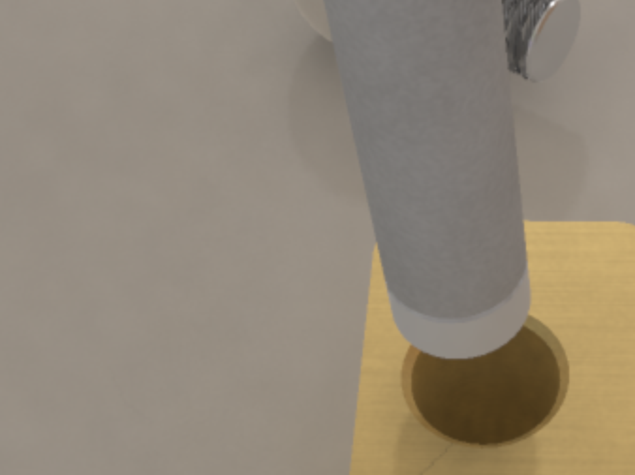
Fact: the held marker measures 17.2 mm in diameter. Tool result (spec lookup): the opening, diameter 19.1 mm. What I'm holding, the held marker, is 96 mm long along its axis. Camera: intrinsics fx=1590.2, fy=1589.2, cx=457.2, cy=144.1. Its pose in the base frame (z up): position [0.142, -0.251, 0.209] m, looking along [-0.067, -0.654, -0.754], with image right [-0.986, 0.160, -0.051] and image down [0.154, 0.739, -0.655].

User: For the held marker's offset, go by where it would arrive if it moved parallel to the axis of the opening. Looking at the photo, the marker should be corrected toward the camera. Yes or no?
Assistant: Yes

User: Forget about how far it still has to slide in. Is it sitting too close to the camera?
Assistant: No

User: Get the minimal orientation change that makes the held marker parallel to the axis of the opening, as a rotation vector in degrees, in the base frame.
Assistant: [0, -2, 0]

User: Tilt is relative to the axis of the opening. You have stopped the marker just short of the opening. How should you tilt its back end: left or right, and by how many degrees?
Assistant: Right, 2°

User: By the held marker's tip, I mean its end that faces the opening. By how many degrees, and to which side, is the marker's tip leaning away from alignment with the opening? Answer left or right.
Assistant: 2 degrees, right

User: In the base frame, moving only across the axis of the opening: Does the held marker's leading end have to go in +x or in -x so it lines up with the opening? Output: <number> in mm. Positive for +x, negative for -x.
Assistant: -2

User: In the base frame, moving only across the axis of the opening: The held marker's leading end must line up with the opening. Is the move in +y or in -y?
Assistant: +y

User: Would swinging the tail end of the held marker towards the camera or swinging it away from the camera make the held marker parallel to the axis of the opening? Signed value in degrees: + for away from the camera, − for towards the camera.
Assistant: +1

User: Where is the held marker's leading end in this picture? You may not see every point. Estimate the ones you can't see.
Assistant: [461, 303]

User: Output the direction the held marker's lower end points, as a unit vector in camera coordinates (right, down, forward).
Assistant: [0.09, 0.64, 0.76]

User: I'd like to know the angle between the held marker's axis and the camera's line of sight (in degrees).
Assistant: 35

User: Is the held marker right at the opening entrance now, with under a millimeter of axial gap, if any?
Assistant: no

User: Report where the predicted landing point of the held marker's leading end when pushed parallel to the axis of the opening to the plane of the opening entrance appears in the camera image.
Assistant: [465, 354]

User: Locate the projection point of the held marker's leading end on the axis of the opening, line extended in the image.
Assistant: [481, 323]
